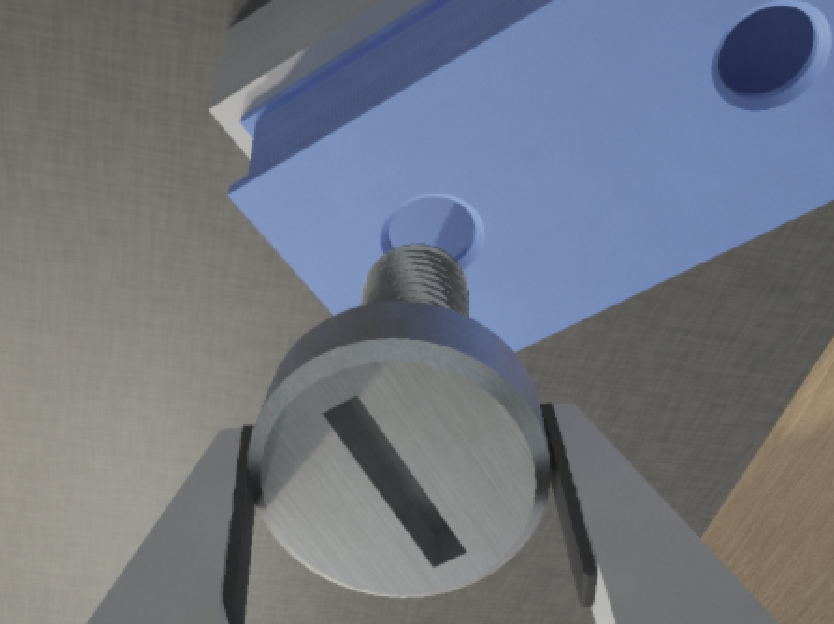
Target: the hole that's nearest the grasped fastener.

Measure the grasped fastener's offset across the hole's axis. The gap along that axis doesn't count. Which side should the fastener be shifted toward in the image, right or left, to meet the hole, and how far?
Right, 5 mm
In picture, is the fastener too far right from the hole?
No
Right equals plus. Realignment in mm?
5 mm
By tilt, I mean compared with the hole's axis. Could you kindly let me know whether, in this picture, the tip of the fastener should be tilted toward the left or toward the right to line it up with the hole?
The tip should be tilted toward the left.
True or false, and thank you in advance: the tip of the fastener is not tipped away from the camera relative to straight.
False
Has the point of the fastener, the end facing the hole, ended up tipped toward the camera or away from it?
Away from it
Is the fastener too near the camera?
Yes
